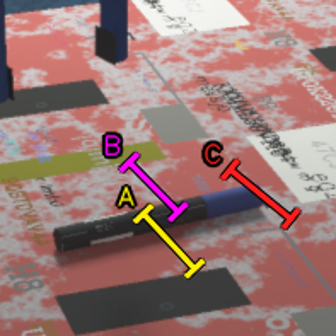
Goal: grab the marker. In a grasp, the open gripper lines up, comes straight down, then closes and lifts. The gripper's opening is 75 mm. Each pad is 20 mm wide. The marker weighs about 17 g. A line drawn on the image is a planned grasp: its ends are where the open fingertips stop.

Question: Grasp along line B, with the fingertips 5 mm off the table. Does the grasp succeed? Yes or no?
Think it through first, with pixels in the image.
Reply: Open fingertips: (129, 162) and (178, 211)
Way in: a finger hits the marker at (188, 200).
Answer: No
